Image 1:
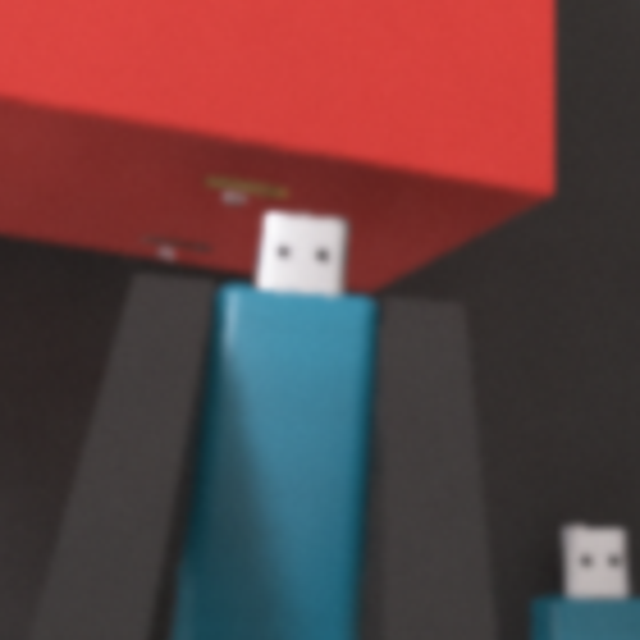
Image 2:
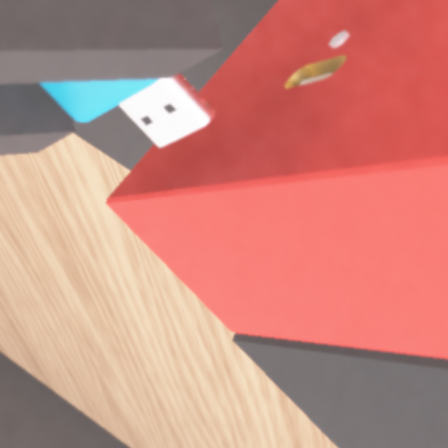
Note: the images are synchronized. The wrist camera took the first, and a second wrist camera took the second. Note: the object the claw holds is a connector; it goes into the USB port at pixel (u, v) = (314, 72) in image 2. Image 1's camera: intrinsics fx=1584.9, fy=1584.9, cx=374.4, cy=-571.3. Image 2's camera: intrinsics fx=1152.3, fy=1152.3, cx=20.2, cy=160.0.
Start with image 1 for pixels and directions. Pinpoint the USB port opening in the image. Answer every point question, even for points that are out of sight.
(246, 187)
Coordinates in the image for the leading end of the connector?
(305, 218)
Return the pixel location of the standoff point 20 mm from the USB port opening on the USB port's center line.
(219, 413)
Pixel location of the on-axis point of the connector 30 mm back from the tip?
(269, 609)
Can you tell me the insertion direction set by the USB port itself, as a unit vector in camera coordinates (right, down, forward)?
[0.07, -0.77, 0.64]
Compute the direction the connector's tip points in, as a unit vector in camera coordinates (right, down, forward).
[0.07, -0.77, 0.64]
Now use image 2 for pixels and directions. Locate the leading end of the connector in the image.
(187, 130)
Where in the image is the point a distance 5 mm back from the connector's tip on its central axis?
(152, 93)
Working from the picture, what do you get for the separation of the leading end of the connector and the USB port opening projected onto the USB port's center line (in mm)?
5.0 mm
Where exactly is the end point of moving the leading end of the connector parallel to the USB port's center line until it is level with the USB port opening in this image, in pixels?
(222, 167)
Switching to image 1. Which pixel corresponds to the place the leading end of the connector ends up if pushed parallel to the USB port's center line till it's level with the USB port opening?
(311, 162)
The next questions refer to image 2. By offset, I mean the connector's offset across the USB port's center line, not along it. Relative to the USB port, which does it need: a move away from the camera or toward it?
away
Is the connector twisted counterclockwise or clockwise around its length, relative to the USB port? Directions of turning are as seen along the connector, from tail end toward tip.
Counterclockwise
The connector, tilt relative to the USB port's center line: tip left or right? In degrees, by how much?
0 degrees
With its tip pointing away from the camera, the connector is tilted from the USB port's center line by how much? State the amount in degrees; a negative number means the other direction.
0
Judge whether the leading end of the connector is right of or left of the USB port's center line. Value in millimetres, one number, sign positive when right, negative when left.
-12.6
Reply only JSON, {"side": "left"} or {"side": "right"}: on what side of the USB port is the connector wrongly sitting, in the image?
{"side": "left"}
